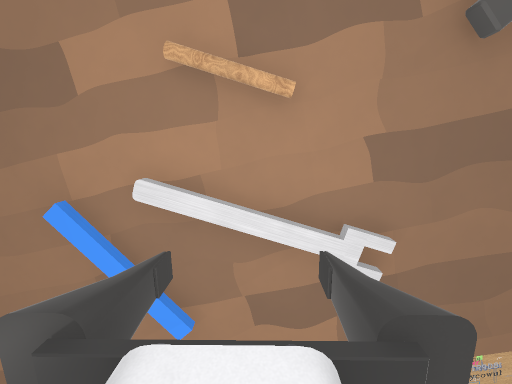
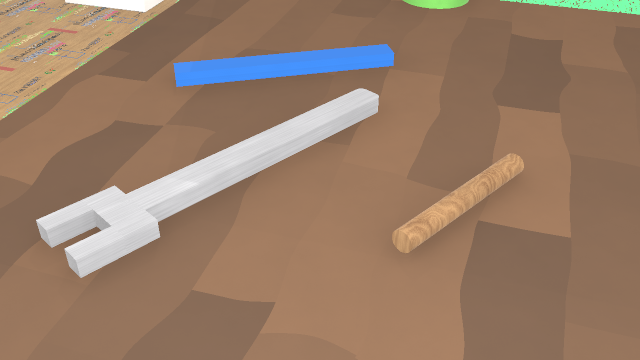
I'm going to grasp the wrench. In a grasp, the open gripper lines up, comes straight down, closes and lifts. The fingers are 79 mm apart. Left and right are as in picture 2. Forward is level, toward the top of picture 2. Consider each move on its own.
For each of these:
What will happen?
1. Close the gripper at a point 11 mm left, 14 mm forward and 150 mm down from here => A finger hits the wrench on the way in.
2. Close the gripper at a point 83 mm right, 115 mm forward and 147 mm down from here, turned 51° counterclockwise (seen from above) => A finger catches its edge, and pushes it aside.
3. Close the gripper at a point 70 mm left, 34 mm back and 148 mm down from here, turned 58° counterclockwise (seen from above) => It swings in the fingers, since they grip too far from its center of mass.
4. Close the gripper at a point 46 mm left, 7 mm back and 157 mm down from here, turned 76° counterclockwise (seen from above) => A finger hits the table on the way in.
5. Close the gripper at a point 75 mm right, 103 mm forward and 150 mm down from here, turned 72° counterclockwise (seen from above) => It swings in the fingers, since they grip too far from its center of mass.
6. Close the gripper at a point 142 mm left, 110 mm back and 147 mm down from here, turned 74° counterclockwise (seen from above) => The fingers miss it, and close on air.
